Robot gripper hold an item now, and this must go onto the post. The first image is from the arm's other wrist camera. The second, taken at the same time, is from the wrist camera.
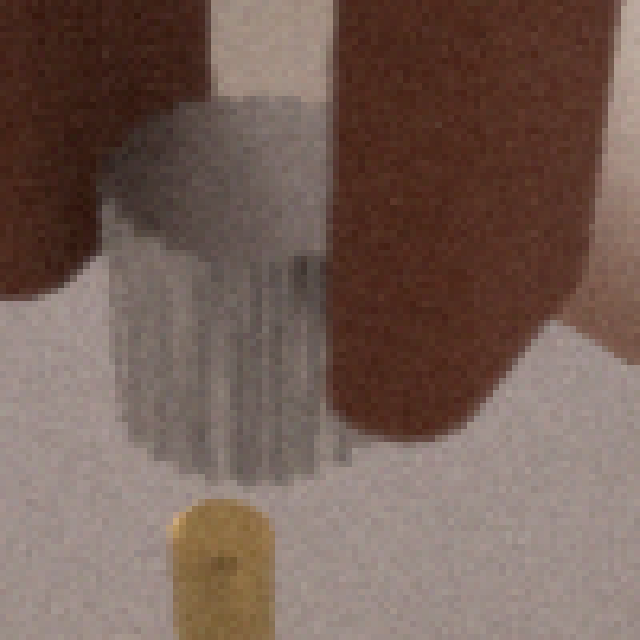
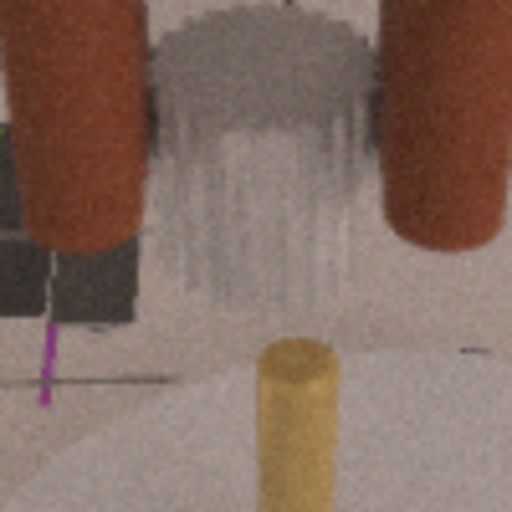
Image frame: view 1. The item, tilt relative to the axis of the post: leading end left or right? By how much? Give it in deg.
0.0 degrees

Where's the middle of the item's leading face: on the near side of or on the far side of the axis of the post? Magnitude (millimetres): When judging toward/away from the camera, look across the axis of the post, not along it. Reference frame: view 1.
near side, 1.3 mm
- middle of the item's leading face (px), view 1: [254, 395]
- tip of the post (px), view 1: [221, 527]
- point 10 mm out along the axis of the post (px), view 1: [217, 397]
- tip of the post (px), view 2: [298, 359]
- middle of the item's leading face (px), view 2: [264, 241]
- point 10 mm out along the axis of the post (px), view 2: [299, 256]
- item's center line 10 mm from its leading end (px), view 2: [263, 123]
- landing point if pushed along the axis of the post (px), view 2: [265, 359]
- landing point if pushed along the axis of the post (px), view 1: [256, 543]

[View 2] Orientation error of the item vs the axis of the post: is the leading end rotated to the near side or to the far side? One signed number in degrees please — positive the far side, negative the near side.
-0.1
